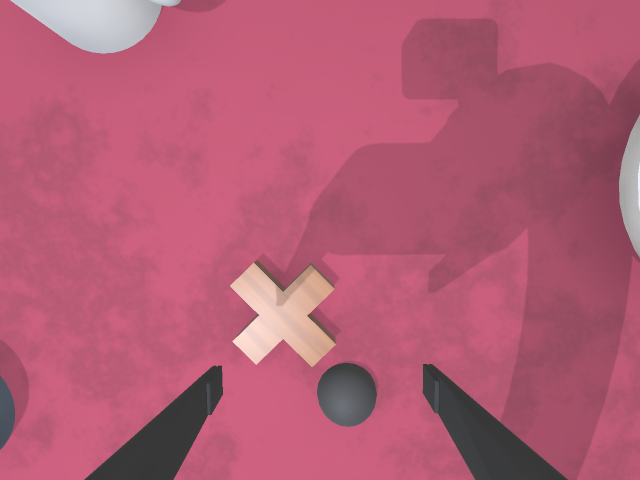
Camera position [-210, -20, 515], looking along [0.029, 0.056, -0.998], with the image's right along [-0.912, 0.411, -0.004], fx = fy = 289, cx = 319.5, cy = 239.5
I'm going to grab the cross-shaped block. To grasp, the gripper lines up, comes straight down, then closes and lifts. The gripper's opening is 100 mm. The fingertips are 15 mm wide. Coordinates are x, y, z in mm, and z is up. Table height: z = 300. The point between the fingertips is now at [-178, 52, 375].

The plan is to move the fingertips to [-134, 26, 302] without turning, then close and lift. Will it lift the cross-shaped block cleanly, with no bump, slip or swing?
No.

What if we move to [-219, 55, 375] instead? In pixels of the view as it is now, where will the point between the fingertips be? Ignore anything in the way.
[400, 352]

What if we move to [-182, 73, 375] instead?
[347, 412]

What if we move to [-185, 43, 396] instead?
[328, 380]

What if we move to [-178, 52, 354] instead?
[322, 359]
